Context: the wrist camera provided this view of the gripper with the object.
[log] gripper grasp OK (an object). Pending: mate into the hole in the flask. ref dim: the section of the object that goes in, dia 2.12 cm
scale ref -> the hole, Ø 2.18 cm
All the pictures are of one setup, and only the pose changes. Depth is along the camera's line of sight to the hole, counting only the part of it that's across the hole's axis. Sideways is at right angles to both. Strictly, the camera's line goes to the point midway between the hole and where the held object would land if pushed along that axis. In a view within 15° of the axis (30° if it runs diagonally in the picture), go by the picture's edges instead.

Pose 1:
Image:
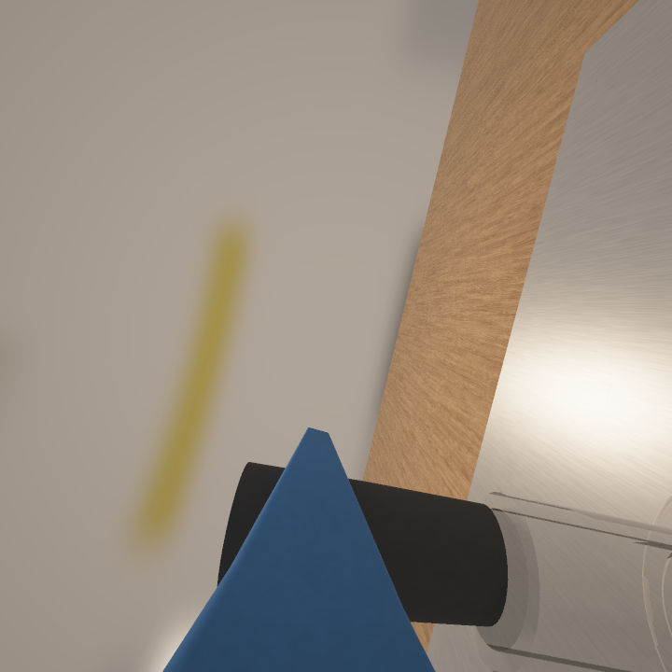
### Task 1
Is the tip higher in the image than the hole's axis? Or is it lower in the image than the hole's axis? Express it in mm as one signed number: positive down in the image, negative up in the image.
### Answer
-1.7

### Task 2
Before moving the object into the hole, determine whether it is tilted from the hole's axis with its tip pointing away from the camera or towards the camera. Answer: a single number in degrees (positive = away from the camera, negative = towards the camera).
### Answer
-3

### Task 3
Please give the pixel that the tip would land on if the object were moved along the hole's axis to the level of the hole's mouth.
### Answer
[494, 563]

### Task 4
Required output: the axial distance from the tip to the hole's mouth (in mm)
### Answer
2.3 mm

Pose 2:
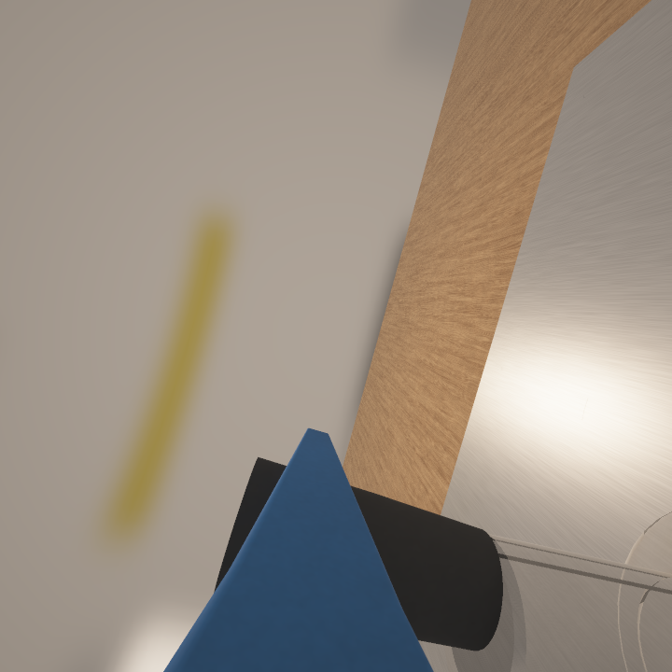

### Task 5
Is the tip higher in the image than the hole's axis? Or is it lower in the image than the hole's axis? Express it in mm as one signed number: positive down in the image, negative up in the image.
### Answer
-5.0

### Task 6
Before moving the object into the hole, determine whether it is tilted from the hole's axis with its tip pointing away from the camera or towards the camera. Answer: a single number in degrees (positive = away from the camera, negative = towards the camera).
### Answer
-1

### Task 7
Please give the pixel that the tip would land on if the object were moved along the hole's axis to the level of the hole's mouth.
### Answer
[476, 585]

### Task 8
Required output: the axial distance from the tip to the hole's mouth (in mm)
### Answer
0.6 mm

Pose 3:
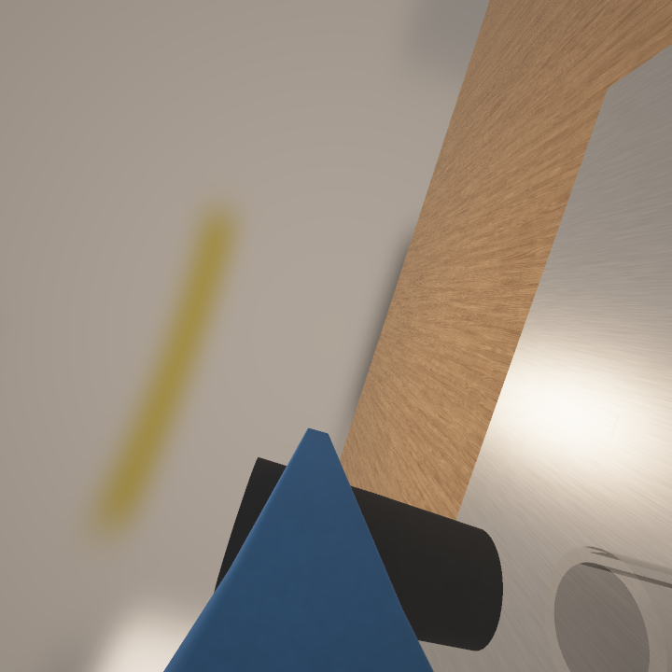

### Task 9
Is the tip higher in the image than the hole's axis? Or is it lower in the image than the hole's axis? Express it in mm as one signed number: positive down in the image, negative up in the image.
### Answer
-1.9

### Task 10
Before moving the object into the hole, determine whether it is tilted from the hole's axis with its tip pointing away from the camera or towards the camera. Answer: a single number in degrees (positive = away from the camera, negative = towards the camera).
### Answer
-2

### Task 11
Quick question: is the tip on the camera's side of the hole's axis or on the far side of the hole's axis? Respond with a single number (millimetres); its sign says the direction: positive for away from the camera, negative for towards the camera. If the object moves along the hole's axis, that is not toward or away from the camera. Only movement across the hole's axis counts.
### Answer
-1.3

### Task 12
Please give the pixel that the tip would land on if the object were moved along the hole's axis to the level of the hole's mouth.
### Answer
[599, 617]

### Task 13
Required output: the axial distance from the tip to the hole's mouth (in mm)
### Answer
25.8 mm

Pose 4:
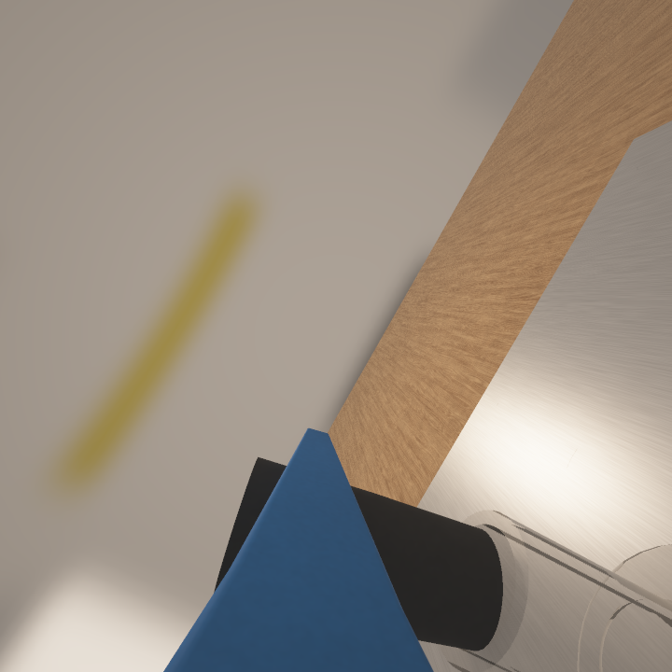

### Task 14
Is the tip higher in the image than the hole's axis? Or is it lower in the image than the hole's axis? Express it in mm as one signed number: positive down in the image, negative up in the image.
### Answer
0.4

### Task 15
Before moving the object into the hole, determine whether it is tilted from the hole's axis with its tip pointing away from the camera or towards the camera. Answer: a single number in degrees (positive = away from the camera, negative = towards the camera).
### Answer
-7

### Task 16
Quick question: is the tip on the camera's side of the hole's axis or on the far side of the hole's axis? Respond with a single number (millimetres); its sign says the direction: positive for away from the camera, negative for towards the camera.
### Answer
-3.6

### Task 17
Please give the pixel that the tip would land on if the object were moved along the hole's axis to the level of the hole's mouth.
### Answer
[485, 590]

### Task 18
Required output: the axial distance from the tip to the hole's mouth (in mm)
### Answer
2.5 mm

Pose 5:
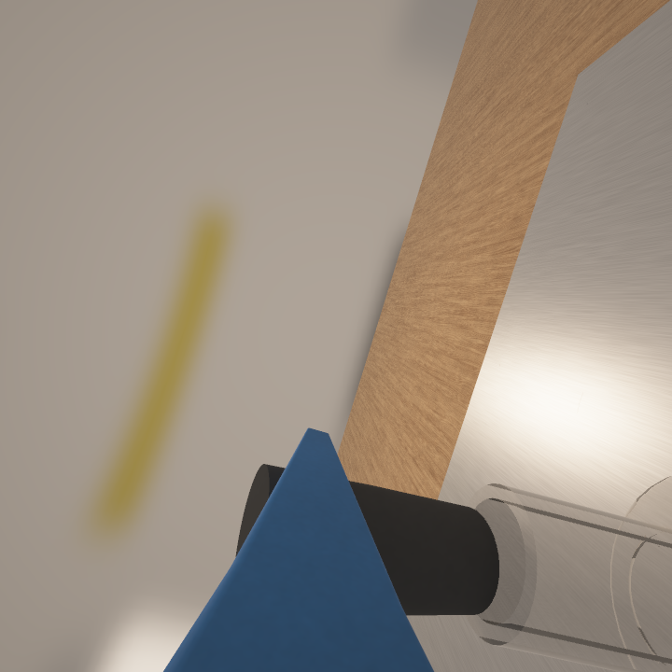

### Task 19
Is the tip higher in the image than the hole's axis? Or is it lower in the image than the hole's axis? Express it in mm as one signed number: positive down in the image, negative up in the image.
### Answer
1.1

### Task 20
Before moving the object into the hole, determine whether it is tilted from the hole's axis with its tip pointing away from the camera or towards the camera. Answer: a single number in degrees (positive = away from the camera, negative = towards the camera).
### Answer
9

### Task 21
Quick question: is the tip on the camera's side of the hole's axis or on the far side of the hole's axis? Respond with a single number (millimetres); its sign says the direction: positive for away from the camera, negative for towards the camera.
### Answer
3.2

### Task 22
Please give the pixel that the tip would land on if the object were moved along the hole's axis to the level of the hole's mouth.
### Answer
[480, 560]

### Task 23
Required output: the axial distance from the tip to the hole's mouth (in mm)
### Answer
3.3 mm

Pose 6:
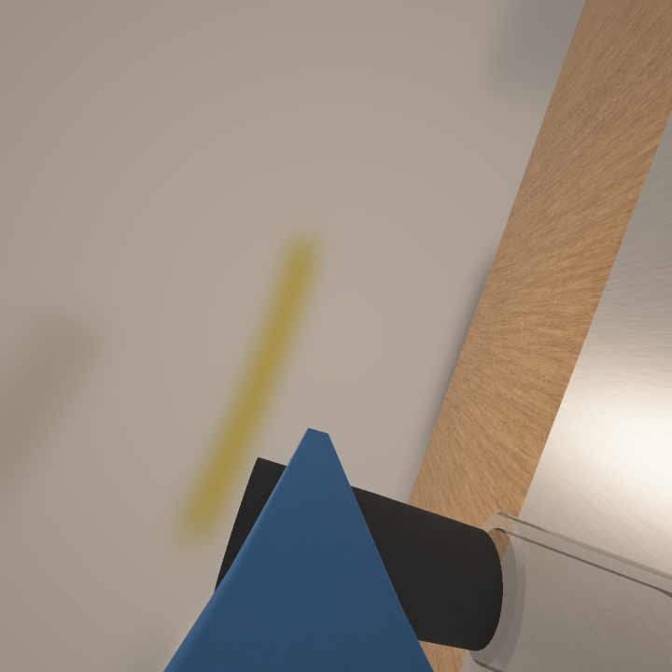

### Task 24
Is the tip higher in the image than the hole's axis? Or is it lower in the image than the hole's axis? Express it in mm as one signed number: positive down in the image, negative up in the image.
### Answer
-0.1

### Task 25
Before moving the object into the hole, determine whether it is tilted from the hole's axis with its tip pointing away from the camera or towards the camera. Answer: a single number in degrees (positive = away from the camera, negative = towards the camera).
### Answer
8

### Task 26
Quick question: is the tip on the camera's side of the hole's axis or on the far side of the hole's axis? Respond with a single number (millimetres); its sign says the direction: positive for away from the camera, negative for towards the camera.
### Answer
-0.1

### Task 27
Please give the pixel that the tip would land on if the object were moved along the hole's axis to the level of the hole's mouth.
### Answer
[488, 590]

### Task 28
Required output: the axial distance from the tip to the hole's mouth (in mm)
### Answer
2.7 mm

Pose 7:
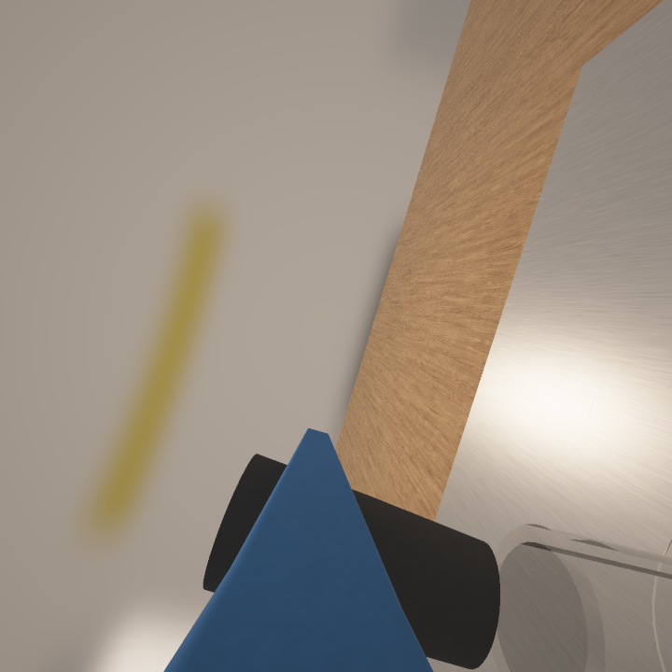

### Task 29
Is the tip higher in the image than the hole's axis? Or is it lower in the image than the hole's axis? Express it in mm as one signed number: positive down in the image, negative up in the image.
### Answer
-0.5

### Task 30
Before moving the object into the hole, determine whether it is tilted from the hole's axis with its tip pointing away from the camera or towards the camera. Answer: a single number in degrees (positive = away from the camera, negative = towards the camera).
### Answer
-7

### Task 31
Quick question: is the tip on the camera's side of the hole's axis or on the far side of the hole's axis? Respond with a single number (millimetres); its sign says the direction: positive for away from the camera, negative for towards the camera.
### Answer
5.3

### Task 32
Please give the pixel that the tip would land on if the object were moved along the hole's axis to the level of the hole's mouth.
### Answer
[513, 608]

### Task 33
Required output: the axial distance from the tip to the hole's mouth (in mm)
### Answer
7.6 mm
